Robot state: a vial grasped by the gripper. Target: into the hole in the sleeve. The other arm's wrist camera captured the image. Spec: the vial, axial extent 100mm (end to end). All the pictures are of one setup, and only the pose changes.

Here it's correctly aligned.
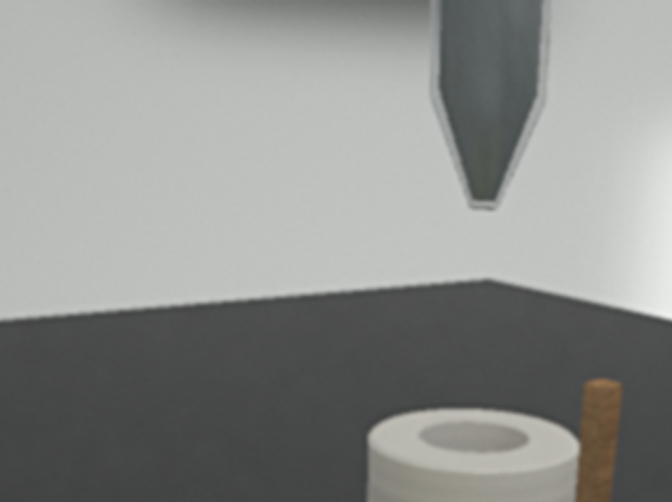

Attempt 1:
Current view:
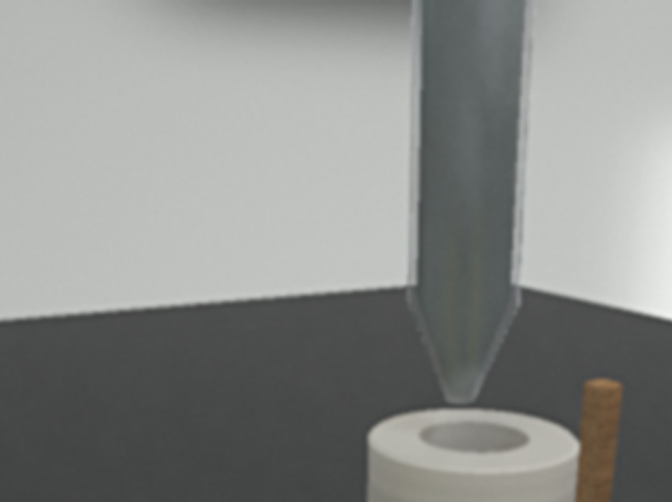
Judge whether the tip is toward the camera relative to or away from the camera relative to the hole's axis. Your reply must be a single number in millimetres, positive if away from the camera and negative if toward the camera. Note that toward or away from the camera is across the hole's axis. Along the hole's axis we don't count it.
-2
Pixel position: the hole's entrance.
(474, 436)

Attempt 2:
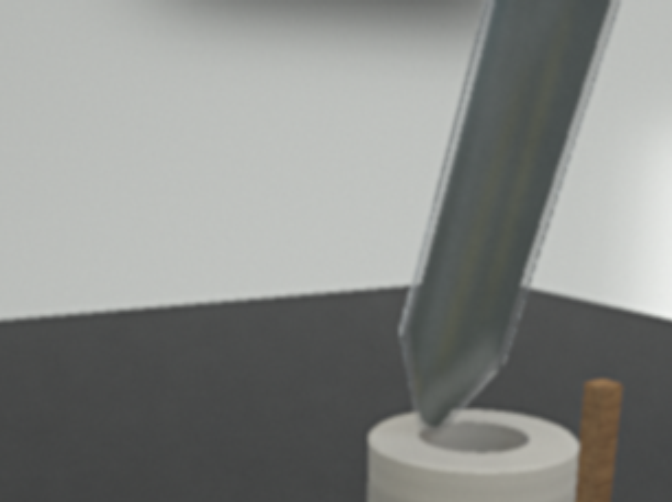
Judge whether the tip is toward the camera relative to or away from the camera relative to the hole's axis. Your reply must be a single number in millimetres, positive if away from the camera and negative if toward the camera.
1
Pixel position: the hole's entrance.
(474, 436)

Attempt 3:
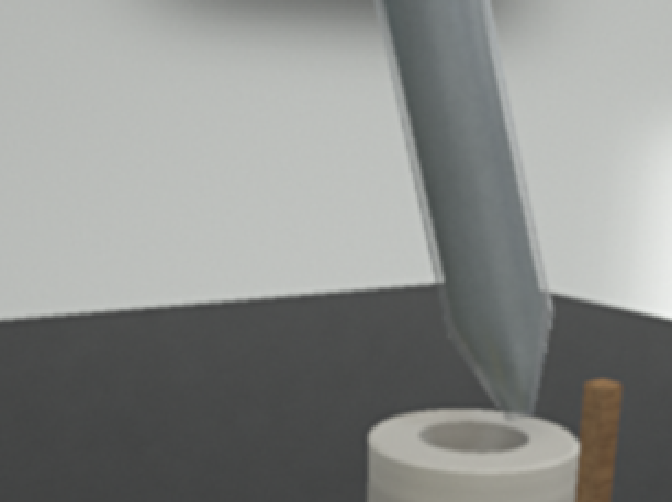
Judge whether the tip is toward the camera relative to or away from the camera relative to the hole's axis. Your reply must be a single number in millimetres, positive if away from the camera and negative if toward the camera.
-1
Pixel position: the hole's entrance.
(474, 436)

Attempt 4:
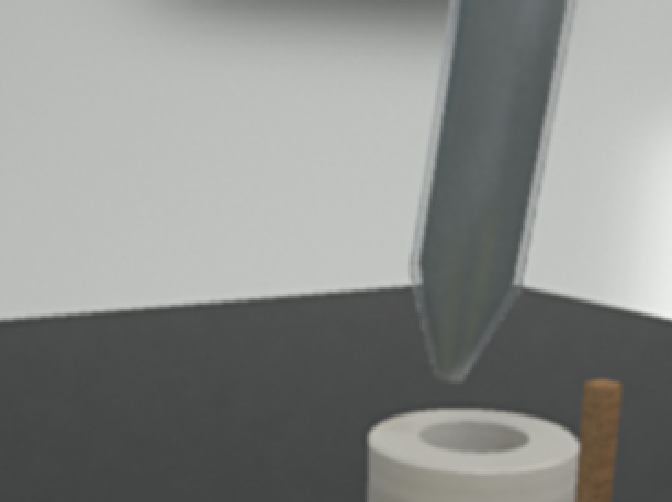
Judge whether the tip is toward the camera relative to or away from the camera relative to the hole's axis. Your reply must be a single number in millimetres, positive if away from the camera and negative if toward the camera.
-4
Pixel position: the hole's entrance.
(474, 436)

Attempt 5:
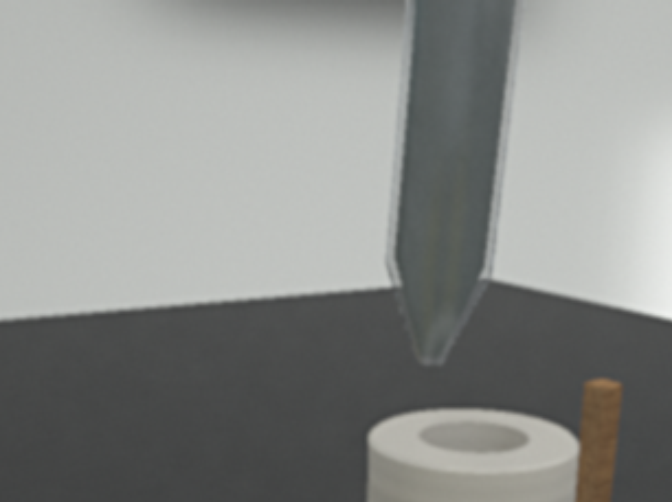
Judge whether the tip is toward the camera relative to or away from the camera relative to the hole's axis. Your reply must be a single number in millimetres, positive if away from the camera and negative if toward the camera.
5
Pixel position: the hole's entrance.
(474, 436)

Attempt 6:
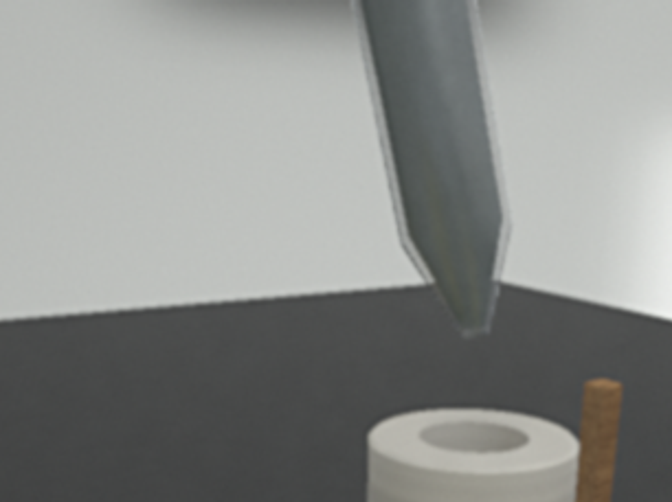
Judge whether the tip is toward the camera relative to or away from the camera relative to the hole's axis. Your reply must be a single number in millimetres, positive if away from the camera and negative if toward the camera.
-2
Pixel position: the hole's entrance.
(474, 436)

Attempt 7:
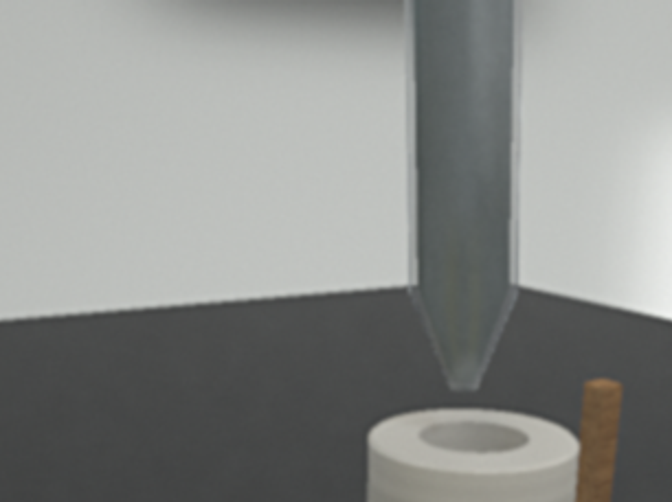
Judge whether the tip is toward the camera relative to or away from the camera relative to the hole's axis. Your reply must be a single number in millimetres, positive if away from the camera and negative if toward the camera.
1
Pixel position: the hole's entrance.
(474, 436)
